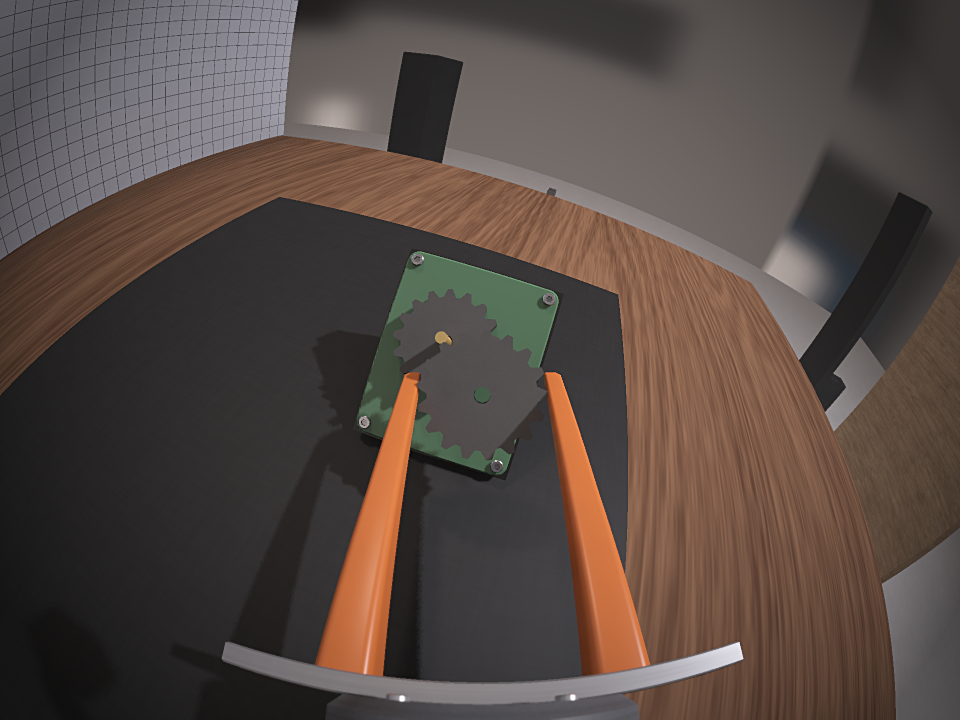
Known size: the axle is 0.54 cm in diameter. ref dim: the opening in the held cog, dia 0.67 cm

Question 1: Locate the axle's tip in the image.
x=441, y=337
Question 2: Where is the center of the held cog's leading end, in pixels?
x=482, y=394
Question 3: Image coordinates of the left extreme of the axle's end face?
x=435, y=337
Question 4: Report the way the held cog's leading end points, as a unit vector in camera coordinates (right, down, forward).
[0.02, 0.04, 1.00]
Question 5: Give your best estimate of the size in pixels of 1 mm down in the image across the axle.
2.3
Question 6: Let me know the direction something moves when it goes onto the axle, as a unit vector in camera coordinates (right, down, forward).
[0.01, 0.04, 1.00]
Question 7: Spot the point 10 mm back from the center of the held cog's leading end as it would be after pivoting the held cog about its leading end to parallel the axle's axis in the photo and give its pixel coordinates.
x=482, y=395
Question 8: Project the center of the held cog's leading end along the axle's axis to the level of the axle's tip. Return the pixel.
x=482, y=394
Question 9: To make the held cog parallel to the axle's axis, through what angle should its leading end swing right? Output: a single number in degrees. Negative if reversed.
-1
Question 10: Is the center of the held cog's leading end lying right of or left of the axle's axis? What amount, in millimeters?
Right, 18 mm
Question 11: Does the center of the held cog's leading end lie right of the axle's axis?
Yes
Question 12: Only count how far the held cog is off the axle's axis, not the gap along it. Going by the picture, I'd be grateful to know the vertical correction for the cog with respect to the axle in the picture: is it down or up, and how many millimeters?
Up, 25 mm
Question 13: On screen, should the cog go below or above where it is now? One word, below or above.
above
